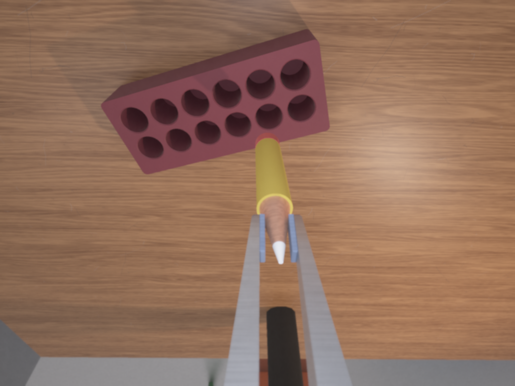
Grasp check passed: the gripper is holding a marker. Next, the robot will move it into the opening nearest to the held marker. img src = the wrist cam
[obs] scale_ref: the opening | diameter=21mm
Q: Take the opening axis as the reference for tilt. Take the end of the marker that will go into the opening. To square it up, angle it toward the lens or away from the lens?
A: Toward the lens
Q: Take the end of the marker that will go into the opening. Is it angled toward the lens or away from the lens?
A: Away from the lens
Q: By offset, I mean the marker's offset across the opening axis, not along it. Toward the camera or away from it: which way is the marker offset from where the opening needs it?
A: Away
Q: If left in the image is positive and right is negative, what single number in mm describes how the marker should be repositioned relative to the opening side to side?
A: -3 mm
